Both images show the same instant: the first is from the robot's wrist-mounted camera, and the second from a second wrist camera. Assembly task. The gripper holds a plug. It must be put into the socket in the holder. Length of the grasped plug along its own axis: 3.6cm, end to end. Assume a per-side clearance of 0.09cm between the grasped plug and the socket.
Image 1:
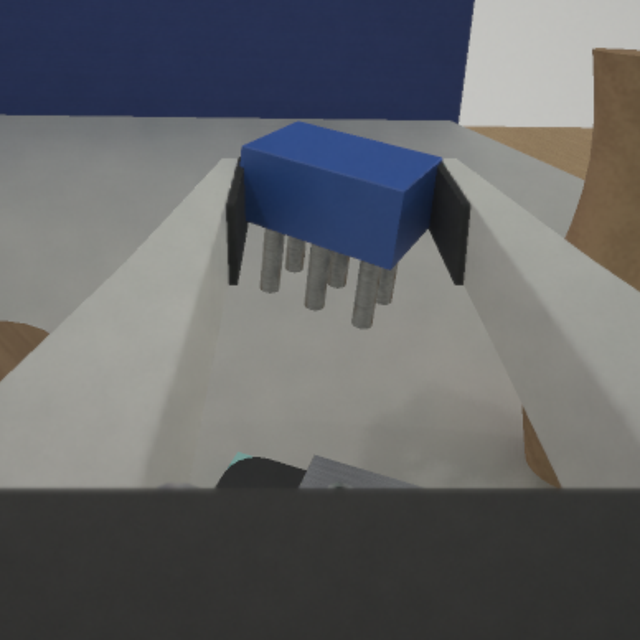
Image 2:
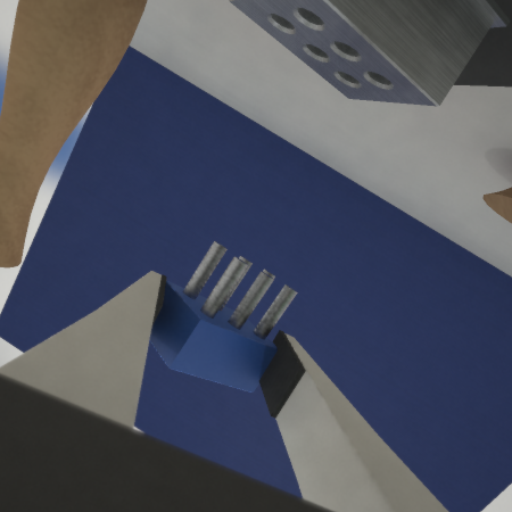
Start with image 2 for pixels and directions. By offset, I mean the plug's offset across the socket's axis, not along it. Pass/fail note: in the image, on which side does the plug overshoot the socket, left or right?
Right
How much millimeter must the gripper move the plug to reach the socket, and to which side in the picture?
11.8 mm to the left
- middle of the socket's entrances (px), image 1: [380, 527]
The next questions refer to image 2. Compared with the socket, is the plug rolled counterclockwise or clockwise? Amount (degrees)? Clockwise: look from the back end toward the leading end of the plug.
clockwise, 8 degrees
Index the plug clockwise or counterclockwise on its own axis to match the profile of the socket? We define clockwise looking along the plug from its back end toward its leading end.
counterclockwise
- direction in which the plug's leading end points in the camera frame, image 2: [0.52, -0.82, -0.24]
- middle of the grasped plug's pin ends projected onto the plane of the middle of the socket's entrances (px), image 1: [315, 474]
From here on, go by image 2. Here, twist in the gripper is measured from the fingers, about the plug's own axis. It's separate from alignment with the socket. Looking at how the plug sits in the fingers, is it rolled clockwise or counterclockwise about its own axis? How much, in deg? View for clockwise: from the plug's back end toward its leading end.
clockwise, 29 degrees
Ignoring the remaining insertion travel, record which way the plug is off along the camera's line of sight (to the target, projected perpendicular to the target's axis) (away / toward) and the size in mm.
Away, 19.0 mm
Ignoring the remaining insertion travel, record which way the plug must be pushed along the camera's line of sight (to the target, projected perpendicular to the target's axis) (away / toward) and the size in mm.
Toward, 19.0 mm
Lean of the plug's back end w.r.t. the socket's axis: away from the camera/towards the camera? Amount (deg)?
towards, 2 degrees
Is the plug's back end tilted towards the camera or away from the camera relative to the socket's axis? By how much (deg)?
towards, 2 degrees
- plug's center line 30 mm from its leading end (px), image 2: [205, 344]
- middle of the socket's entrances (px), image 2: [330, 52]
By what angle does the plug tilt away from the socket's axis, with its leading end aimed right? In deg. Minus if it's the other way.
3
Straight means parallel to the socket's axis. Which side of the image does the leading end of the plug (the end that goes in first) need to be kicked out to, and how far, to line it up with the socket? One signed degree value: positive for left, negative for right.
3°
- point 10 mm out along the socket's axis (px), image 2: [307, 93]
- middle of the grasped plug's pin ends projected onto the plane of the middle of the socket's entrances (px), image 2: [358, 95]
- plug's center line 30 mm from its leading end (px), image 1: [340, 177]
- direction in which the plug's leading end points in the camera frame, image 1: [-0.10, 0.92, 0.37]
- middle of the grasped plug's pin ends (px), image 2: [256, 267]
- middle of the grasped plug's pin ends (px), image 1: [325, 293]
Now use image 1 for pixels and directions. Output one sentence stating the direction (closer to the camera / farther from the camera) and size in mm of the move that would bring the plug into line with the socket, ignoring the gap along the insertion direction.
Move it 14.1 mm closer to the camera.
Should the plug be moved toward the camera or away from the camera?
toward the camera
